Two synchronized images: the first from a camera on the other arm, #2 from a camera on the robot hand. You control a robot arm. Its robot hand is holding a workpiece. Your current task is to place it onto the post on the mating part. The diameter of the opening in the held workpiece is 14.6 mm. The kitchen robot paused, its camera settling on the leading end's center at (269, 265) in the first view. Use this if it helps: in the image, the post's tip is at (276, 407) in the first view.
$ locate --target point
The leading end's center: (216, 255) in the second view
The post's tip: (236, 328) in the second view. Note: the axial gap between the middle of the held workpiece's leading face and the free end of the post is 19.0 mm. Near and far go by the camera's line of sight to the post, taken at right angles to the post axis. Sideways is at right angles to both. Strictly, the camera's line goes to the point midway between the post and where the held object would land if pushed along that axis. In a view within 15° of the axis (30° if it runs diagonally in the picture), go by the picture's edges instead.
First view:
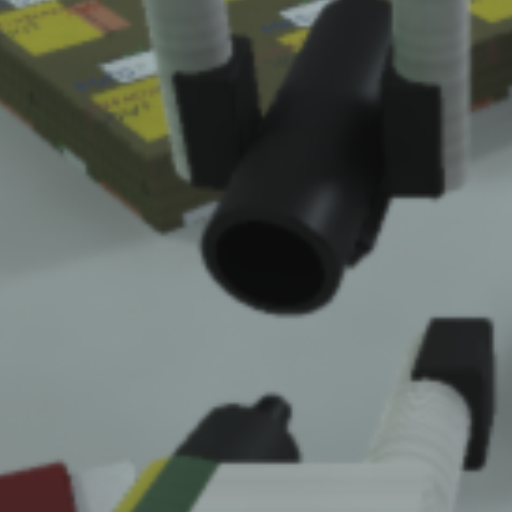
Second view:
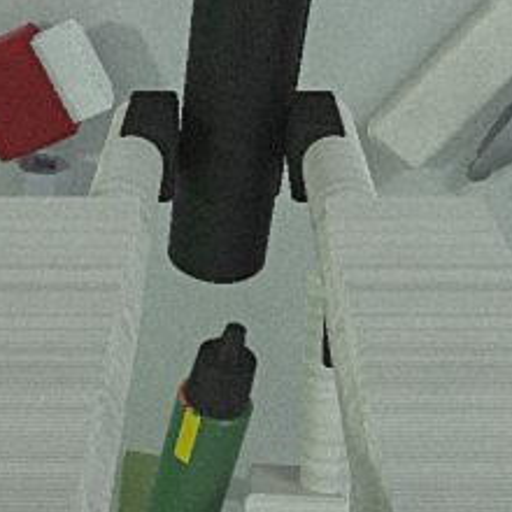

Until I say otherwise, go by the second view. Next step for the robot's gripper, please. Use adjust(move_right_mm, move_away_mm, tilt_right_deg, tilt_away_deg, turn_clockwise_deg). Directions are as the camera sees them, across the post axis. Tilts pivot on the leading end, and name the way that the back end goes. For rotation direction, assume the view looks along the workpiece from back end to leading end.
adjust(7.7, 7.6, 6, 6, 0)
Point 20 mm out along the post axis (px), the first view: (338, 312)
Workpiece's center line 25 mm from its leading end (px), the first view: (320, 154)
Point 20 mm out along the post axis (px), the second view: (260, 244)
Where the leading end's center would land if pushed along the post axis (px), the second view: (194, 337)
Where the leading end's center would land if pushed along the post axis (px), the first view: (202, 352)
